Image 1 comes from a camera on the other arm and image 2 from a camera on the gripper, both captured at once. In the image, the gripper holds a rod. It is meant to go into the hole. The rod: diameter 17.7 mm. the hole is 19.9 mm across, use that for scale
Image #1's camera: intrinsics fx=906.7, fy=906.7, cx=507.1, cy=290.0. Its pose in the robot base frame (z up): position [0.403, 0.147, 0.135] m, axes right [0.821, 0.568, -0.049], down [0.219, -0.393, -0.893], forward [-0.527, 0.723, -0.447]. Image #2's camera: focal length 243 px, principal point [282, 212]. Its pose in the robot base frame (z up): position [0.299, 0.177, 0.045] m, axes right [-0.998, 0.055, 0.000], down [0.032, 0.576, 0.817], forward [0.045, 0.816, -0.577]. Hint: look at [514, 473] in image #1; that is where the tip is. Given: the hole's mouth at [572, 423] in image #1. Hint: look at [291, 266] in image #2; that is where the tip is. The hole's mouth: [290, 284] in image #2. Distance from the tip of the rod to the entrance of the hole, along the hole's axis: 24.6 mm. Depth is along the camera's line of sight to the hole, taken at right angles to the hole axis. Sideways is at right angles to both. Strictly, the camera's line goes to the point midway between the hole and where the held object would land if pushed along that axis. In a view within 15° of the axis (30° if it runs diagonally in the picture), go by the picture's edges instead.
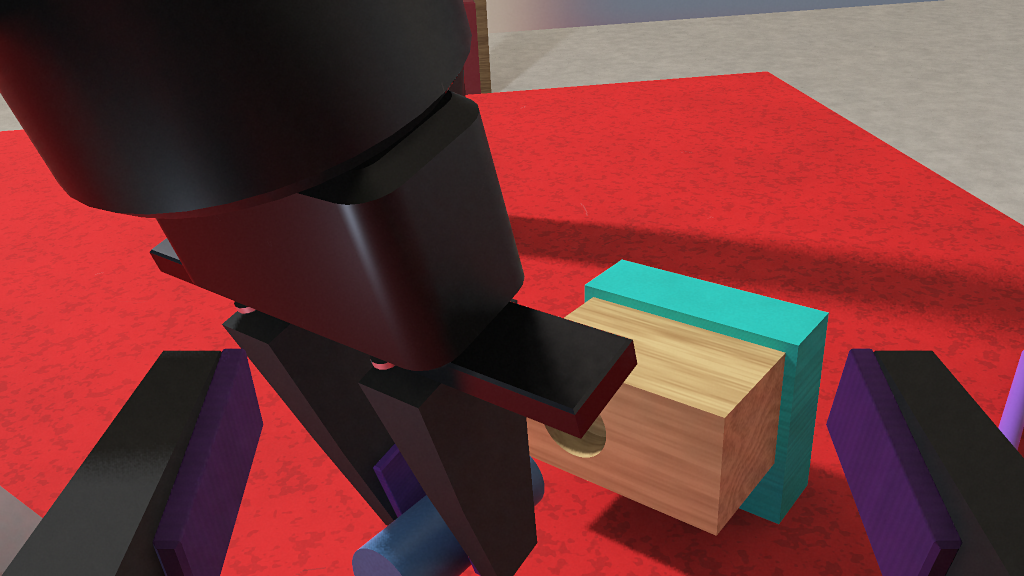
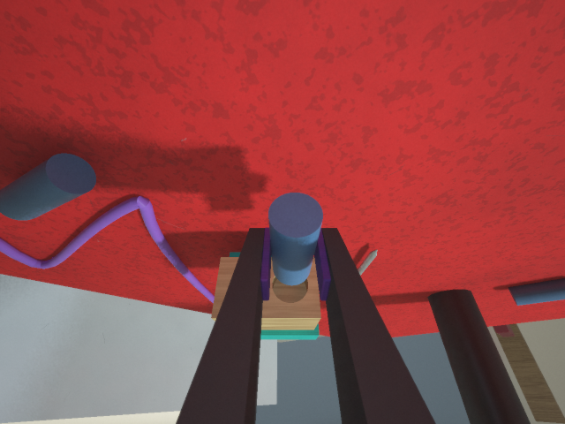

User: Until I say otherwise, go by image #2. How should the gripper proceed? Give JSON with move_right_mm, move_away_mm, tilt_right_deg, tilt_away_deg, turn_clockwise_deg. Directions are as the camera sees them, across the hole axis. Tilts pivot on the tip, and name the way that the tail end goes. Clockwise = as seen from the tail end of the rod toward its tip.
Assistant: {"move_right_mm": 0.0, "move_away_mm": 0.0, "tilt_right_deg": 0, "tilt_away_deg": 0, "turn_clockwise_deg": 0}
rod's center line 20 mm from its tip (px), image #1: [459, 520]
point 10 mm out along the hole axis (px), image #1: [550, 442]
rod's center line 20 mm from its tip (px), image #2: [293, 247]
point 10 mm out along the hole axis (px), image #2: [290, 277]
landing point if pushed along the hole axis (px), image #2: [290, 284]
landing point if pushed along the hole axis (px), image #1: [572, 423]
